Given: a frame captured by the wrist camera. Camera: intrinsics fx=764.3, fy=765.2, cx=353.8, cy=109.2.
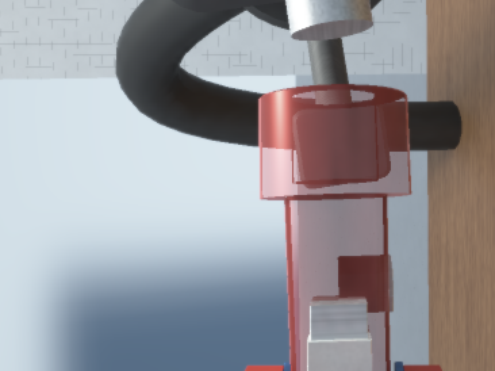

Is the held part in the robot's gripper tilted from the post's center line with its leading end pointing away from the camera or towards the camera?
away
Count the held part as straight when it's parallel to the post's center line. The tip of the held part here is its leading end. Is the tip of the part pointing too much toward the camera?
No
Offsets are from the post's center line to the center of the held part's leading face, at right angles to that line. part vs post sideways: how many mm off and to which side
1.5 mm, left
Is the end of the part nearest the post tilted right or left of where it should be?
right
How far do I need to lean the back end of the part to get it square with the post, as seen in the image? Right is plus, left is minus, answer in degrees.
7°
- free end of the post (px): (332, 30)
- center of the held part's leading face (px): (333, 97)
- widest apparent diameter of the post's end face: 83 px
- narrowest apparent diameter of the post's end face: 18 px
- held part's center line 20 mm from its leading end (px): (336, 219)
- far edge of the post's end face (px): (333, 38)
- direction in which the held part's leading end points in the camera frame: [-0.03, -0.99, 0.15]
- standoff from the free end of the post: 11.0 mm
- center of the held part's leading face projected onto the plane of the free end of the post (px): (323, 33)
